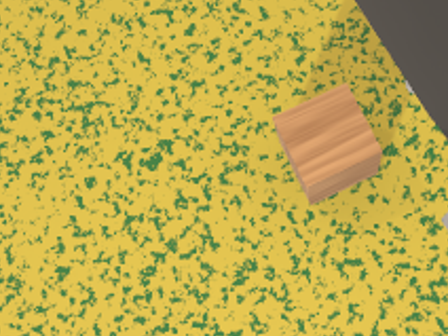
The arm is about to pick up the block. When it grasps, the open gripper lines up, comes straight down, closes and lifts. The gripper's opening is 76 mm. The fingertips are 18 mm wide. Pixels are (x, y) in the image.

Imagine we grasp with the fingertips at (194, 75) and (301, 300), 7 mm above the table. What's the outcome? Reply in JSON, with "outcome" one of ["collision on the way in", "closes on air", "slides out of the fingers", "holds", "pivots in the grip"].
{"outcome": "closes on air"}
